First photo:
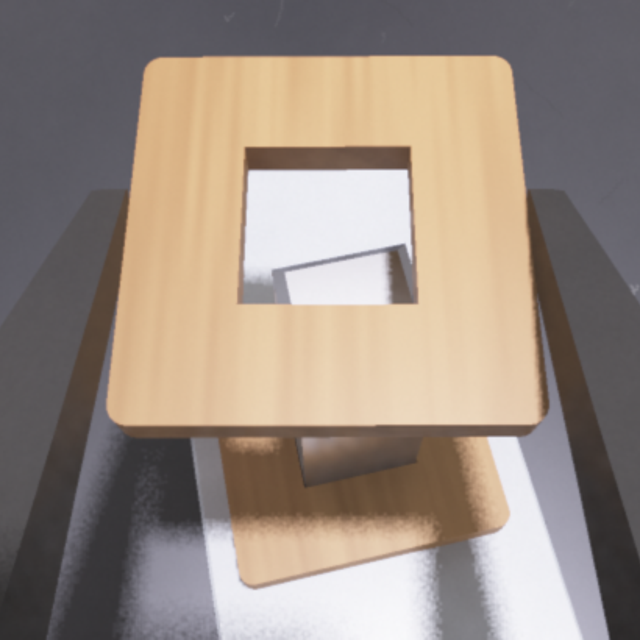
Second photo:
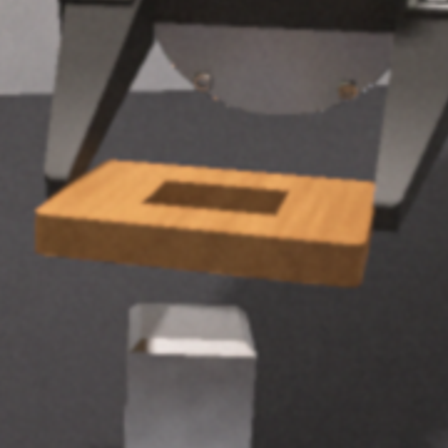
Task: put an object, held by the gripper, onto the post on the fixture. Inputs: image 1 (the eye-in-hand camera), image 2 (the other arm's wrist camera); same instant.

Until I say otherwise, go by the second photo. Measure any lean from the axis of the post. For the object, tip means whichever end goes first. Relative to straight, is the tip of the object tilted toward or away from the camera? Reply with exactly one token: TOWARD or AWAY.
TOWARD
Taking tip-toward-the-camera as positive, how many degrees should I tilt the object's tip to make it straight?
-3.6 degrees
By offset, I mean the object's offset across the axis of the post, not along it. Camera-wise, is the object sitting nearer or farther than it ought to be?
nearer
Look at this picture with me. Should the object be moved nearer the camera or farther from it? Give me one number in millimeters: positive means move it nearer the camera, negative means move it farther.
-3.5 mm
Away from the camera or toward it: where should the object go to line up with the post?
Away from it
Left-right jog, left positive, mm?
3.8 mm
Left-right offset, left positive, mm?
-3.8 mm
